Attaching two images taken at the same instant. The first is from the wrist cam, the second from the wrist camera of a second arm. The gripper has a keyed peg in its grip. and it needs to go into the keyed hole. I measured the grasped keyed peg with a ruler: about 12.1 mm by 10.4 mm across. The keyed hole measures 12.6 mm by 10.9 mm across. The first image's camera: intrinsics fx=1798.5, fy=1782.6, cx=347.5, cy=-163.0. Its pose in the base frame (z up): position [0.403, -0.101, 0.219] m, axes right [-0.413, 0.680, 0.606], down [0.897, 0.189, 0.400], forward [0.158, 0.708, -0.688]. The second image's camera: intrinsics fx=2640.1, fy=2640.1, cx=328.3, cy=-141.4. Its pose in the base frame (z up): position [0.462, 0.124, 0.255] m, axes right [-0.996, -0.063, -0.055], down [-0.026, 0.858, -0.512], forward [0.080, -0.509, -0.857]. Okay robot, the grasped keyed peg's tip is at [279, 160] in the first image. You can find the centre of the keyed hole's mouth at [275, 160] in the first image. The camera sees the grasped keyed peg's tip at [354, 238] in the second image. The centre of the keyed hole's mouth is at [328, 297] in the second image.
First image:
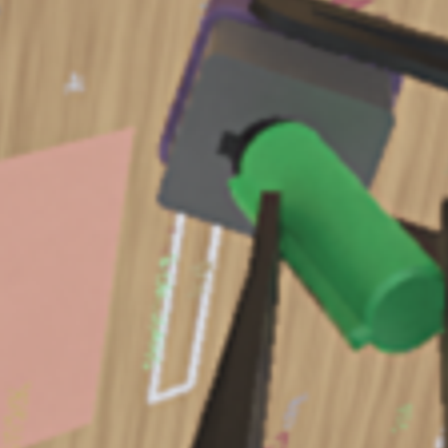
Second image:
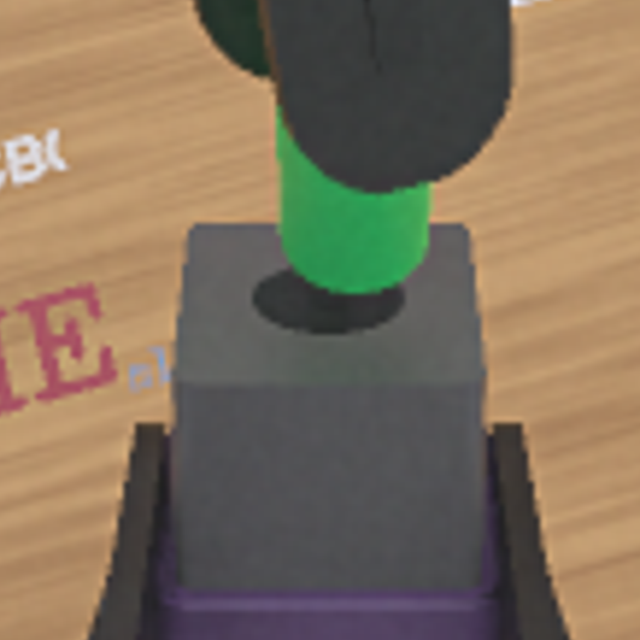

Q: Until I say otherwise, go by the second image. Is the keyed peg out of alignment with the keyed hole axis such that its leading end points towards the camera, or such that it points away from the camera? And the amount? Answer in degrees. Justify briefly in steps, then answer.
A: If it were straight, the keyed peg would be seen about 64° from end-on
It's seen about 38° from end-on
Its rear end leans 64 - 38 = 26° towards the camera, so its leading end points away from the camera
So: Away, 26°

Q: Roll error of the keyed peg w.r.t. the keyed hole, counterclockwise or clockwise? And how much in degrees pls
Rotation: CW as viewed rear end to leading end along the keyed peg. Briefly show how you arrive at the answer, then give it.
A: Across its leading end, its midline runs from [305, 271] to [402, 206]
Matched to the keyed hole, that would run from [290, 238] to [418, 238]
So it's rolled about 40° counterclockwise
So: Counterclockwise, 40°
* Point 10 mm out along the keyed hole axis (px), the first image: [272, 190]
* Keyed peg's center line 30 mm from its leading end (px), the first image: [391, 290]
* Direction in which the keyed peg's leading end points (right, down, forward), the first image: [-0.42, -0.30, 0.85]
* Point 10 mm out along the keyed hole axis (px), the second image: [328, 168]
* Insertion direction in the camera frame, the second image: [0.00, 0.95, 0.31]
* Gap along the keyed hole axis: 4.6 mm
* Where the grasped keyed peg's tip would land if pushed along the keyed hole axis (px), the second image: [354, 298]
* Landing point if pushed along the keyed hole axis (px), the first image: [281, 146]

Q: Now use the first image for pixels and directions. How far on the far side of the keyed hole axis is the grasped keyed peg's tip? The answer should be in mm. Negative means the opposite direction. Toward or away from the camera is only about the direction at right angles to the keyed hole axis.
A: -1.7

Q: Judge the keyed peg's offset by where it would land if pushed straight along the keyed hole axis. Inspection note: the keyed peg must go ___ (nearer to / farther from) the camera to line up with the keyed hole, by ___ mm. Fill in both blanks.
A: Farther from, 1.7 mm

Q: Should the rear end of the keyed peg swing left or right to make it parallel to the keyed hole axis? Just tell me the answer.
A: Left

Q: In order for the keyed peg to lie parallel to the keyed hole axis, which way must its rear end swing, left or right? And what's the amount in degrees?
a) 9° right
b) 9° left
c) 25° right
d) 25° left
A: d
